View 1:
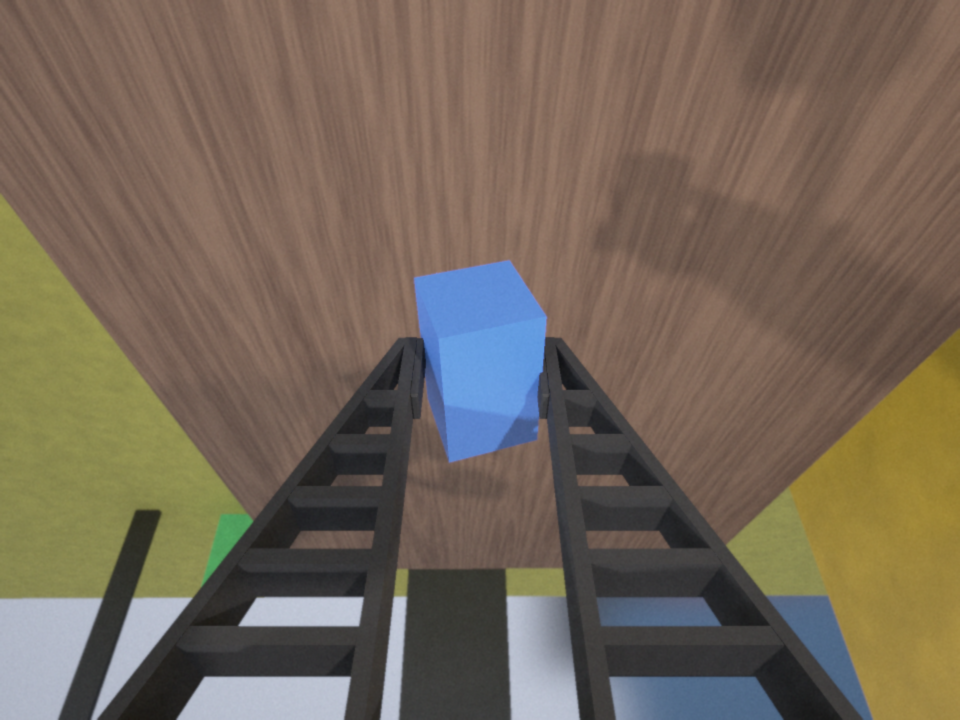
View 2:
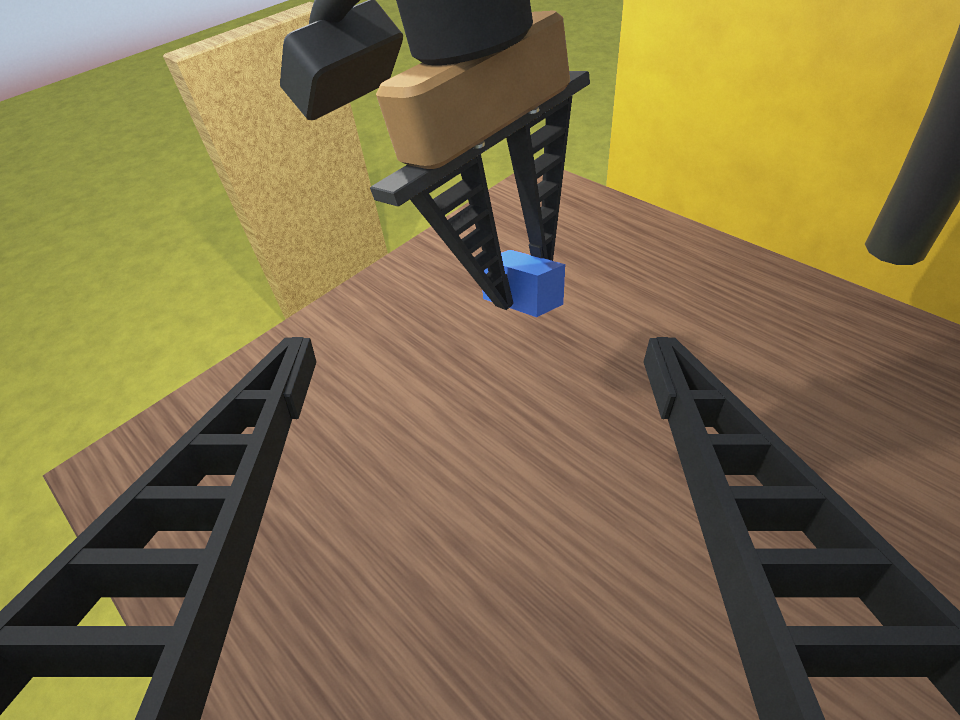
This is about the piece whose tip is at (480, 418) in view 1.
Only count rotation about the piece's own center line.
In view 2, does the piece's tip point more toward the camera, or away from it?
toward

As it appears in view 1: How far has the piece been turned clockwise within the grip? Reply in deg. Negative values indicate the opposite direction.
-17

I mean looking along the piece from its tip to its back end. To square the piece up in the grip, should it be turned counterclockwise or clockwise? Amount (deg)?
counterclockwise, 17 deg

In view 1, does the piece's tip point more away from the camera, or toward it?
away

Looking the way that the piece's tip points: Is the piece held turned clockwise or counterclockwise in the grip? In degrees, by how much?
counterclockwise, 17 deg
